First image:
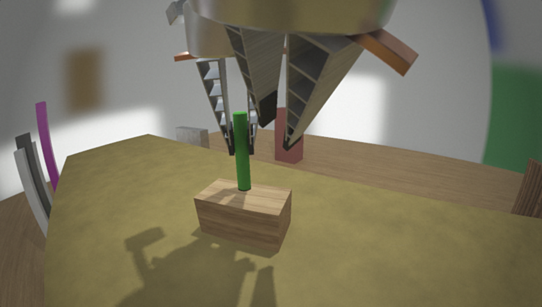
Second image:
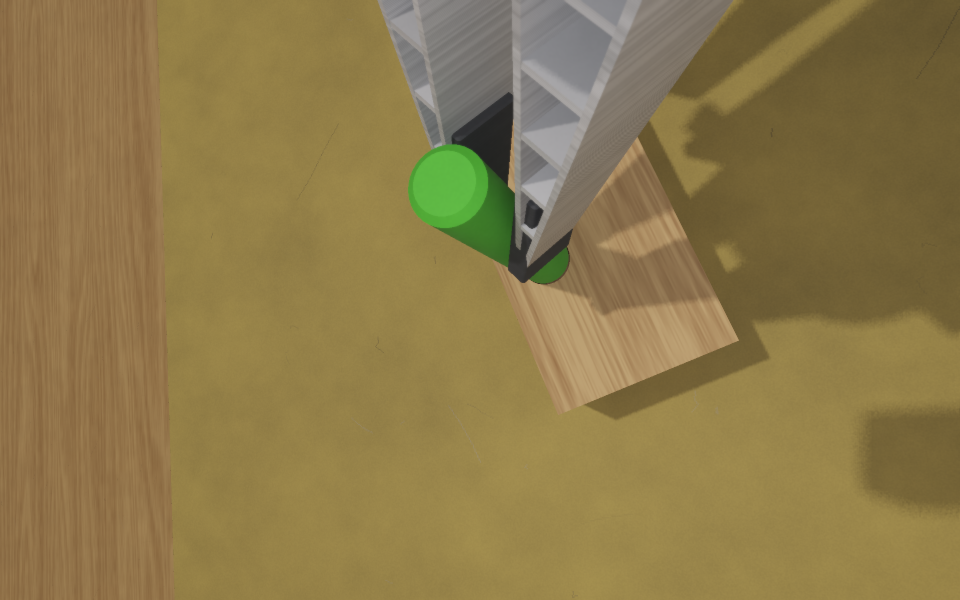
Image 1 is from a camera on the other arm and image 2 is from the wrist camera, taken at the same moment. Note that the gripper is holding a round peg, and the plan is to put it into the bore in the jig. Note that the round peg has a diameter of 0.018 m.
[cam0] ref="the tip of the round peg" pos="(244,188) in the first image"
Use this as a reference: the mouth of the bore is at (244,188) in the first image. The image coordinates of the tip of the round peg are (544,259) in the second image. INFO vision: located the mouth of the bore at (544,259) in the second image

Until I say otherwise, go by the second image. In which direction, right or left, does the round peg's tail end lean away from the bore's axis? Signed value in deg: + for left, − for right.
0
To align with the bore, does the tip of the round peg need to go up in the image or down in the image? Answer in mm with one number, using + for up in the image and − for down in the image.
0.0
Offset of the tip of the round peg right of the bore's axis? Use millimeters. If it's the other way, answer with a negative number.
0.0
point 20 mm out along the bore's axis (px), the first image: (243,174)
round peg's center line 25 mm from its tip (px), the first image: (243,171)
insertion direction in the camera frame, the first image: [0.02, 0.95, 0.30]
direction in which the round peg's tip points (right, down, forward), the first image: [0.02, 0.95, 0.30]
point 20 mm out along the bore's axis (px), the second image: (532,250)
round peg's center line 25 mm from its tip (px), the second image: (528,247)
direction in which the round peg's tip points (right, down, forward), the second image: [0.30, 0.09, 0.95]
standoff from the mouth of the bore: 0.2 mm
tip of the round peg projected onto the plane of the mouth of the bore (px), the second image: (544,259)
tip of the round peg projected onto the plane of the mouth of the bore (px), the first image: (244,188)
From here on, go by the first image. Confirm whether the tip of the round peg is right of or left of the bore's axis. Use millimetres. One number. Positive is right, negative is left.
0.0
